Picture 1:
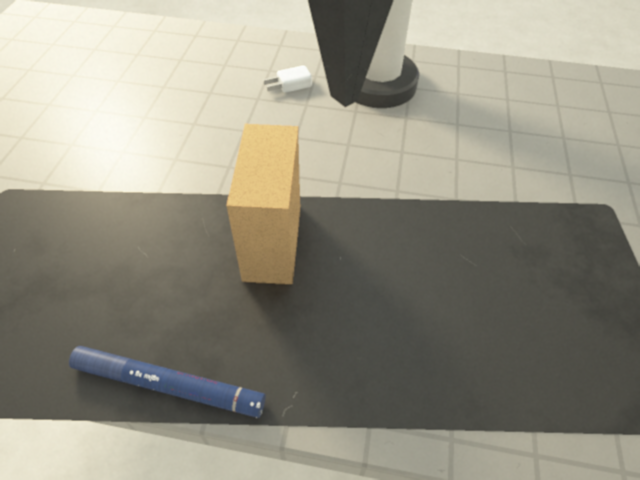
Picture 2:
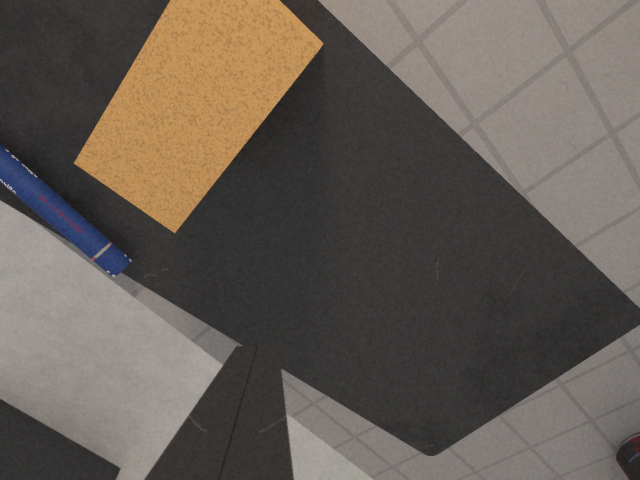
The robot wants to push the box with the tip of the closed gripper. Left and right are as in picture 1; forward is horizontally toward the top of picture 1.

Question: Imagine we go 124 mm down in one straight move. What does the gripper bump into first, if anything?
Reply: Nothing
